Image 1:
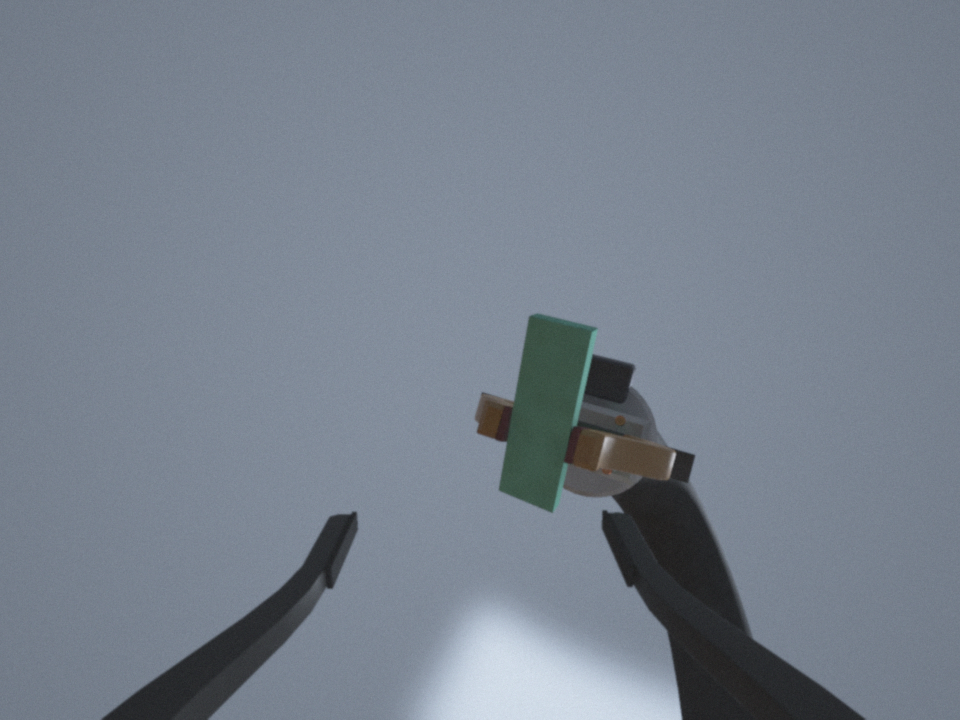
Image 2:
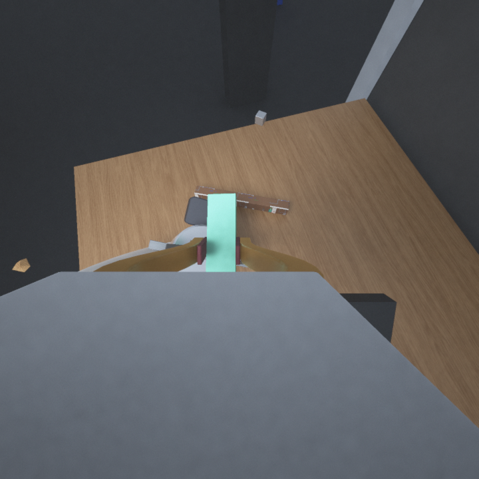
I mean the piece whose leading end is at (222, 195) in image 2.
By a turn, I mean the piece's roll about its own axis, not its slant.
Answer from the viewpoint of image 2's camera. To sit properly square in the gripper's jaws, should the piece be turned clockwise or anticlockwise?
Clockwise
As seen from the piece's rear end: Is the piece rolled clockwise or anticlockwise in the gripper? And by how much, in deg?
5 degrees anticlockwise
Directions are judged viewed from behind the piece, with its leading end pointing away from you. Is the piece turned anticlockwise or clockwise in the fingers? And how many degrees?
5 degrees anticlockwise
